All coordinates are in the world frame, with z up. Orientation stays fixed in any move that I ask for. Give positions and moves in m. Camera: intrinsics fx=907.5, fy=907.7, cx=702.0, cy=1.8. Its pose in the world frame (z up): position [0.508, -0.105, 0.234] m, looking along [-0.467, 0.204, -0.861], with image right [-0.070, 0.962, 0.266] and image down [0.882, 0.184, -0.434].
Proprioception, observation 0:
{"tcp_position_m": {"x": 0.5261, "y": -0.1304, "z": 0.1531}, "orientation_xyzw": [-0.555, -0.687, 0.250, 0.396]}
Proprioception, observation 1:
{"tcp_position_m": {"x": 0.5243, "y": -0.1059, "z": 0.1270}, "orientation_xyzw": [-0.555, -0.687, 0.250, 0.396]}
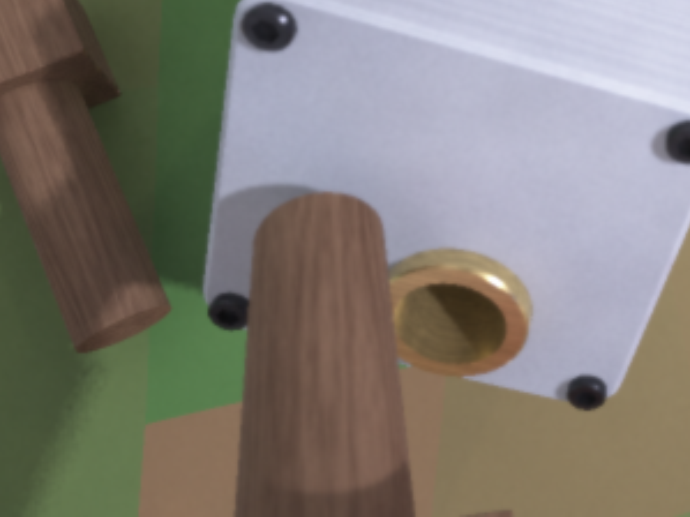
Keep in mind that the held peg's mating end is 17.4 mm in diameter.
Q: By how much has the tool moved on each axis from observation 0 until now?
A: {"x": -0.0018, "y": 0.0245, "z": -0.0261}
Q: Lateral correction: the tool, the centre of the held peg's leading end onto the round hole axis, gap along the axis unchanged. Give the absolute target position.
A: {"x": 0.5354, "y": -0.0860, "z": 0.1141}
